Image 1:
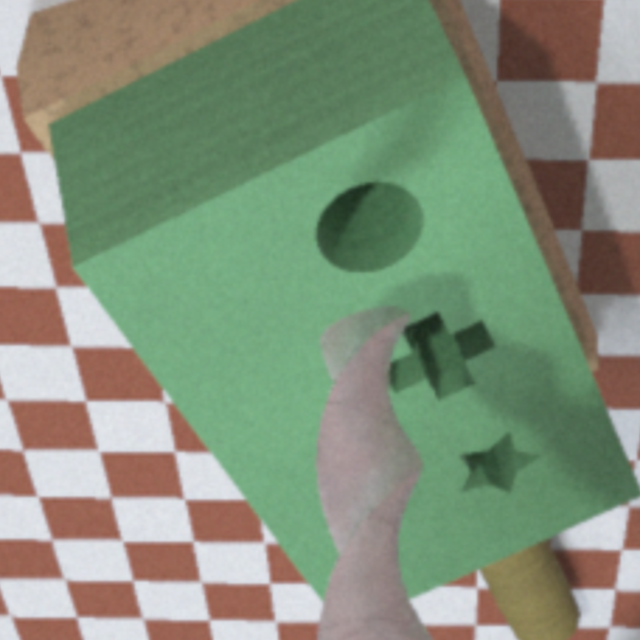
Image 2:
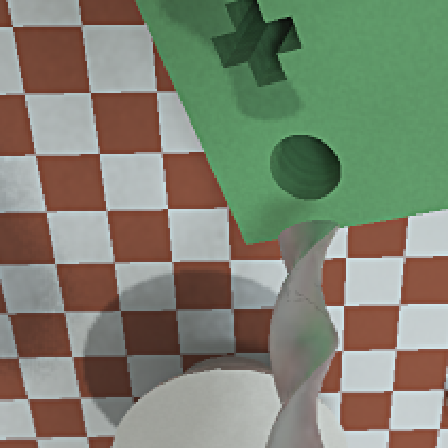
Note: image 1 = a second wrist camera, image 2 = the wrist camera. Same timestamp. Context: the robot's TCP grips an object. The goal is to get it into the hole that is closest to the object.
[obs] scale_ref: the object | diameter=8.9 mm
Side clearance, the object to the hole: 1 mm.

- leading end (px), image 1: [364, 329]
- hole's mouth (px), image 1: [370, 228]
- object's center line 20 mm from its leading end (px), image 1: [369, 467]
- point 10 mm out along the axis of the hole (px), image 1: [393, 292]
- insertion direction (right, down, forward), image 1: [-0.24, -0.73, 0.64]
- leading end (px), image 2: [308, 232]
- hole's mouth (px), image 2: [305, 168]
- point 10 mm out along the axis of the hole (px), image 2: [289, 206]
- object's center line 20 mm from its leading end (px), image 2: [303, 341]
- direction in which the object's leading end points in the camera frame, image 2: [0.05, -0.82, 0.57]
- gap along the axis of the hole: 14.8 mm
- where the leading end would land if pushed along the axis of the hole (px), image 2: [330, 173]
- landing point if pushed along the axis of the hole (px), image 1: [330, 231]
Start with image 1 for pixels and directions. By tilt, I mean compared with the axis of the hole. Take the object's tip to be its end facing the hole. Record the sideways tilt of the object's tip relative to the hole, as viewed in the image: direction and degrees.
Right, 9°
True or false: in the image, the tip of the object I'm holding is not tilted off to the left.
True
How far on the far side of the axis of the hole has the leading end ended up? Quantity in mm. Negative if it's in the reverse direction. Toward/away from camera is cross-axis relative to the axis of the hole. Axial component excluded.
-1.2
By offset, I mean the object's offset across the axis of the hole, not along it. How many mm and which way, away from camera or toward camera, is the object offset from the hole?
1.2 mm toward the camera.
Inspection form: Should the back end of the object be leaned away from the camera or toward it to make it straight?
The back end should be leaned 9° away from the camera.
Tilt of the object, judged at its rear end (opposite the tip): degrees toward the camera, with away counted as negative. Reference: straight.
9°
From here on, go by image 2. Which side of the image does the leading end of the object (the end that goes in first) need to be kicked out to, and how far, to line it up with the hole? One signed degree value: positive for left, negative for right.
-13°
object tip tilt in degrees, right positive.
-13
